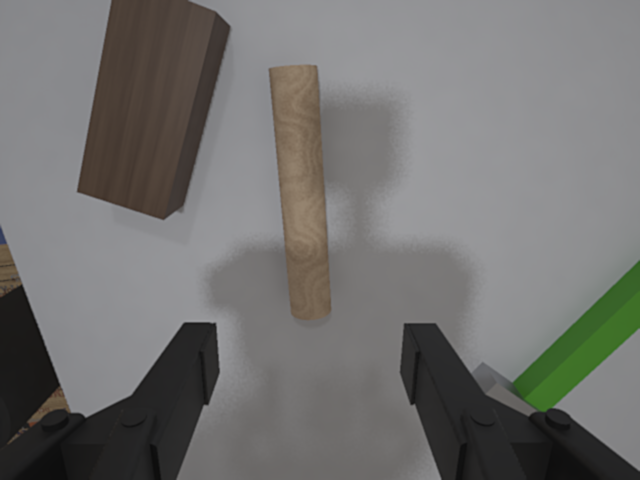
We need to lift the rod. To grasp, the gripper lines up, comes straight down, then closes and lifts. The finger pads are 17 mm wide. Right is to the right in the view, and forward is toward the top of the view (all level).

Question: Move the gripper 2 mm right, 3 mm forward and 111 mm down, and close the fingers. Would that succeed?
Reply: No

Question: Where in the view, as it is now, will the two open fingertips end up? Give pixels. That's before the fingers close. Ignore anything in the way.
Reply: (265, 231) and (364, 232)

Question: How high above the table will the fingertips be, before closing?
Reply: 29 mm

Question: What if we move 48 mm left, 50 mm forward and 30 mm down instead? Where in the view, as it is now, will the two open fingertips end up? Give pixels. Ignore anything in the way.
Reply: (80, 166) and (248, 167)

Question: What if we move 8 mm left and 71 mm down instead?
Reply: (234, 263) and (352, 263)

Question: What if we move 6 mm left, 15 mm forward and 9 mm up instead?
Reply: (184, 316) and (388, 316)

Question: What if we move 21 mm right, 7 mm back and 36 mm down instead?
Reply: (295, 311) and (435, 311)

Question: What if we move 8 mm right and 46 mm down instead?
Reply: (261, 285) and (396, 285)

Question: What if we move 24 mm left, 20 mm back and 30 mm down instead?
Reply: (175, 351) and (319, 351)

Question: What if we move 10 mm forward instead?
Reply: (215, 318) and (403, 318)

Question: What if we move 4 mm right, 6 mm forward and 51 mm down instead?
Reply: (254, 266) and (386, 267)
